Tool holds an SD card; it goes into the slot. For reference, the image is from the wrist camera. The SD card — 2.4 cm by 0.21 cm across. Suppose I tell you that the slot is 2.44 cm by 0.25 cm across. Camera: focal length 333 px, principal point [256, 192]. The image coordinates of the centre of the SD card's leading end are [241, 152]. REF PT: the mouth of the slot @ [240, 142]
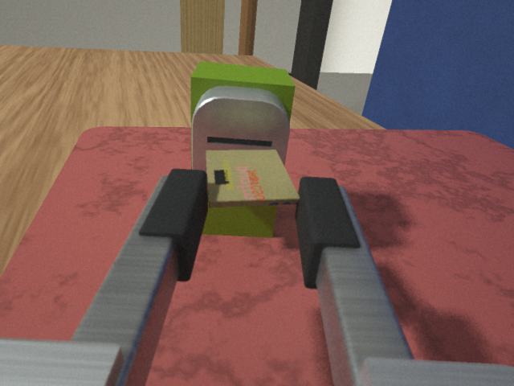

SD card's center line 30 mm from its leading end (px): [254, 199]
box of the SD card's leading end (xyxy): [205, 149, 275, 155]
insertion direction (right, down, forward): [-0.04, -0.52, 0.85]
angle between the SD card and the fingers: 10.0°
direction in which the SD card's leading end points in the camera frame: [-0.15, -0.51, 0.84]
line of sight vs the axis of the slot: 22.6°
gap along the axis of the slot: 0.012 m
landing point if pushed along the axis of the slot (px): [241, 139]
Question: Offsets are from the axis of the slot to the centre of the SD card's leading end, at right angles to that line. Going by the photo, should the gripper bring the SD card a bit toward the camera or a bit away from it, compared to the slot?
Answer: A bit away from the camera, 1 mm.
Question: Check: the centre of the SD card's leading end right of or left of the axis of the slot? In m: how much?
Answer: 0.000 m
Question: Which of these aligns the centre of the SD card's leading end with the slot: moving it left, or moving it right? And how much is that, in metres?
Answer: 0.000 m
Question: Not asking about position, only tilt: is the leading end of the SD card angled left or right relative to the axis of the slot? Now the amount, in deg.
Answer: left, 6.5°
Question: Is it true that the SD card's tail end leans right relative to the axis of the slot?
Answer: yes
